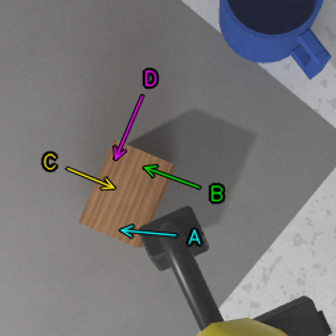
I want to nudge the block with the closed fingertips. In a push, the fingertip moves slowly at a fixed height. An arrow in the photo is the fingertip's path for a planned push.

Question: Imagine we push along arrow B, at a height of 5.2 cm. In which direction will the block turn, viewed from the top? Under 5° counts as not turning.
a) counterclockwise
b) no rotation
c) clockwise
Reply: a

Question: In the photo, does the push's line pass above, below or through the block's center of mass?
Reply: Above it

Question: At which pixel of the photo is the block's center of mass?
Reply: (128, 195)

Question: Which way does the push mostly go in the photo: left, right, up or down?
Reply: left

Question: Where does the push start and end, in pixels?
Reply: From (199, 187) to (145, 167)
